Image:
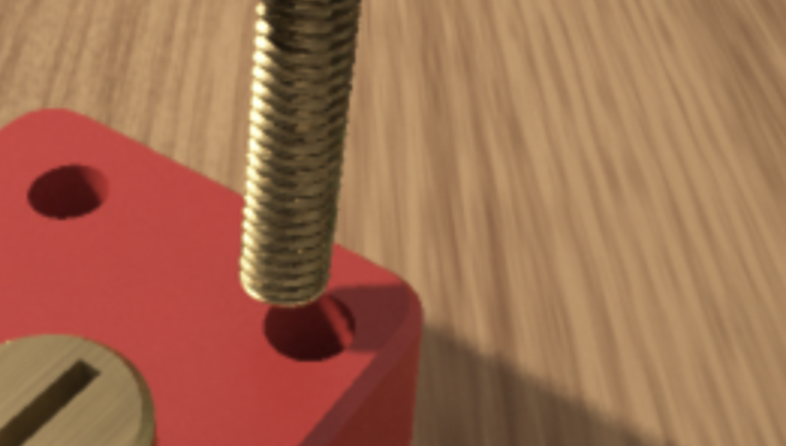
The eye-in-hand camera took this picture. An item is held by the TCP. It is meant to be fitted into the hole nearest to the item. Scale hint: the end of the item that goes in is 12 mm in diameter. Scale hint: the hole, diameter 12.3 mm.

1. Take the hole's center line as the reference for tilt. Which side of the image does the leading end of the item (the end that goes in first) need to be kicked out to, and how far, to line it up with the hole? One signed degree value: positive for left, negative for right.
-4.2°

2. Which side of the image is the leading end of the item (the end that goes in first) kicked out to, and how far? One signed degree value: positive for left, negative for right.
4.2°

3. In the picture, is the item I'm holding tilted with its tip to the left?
Yes

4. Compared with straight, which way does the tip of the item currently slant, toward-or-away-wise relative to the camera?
Toward the camera

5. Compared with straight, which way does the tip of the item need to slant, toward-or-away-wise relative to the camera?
Away from the camera

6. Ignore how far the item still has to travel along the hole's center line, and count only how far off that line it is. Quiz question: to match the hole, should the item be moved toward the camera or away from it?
Toward it

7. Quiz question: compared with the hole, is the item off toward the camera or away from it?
Away from it

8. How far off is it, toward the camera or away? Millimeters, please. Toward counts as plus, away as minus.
-1 mm

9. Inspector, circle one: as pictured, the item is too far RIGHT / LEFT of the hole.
Left

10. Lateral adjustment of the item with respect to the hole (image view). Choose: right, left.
Right
